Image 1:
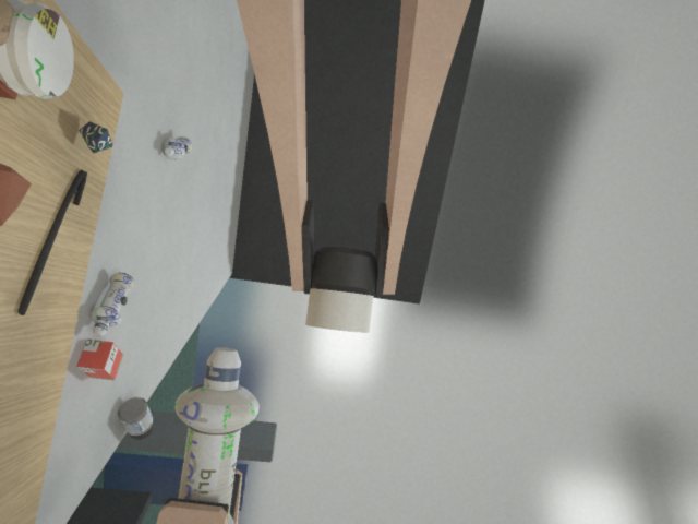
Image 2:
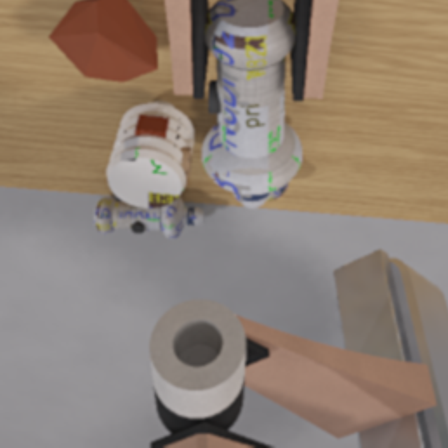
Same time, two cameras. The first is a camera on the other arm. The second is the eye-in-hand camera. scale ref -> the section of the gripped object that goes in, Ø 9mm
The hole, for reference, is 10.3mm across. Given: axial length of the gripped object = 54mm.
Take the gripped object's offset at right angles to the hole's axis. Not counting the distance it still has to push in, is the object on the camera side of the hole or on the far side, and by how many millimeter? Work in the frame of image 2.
On the far side, 30.1 mm.
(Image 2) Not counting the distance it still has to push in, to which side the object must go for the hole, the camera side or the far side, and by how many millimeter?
To the camera side, 30.1 mm.
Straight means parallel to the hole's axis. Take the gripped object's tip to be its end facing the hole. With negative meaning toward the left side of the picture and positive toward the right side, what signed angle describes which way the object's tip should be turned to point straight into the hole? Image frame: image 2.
-2°
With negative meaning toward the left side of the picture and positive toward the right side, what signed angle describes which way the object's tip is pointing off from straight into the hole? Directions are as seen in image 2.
+2°
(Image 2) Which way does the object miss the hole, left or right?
right
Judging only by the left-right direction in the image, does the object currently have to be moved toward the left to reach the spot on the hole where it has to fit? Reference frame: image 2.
Yes
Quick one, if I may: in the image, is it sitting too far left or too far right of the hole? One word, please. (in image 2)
right
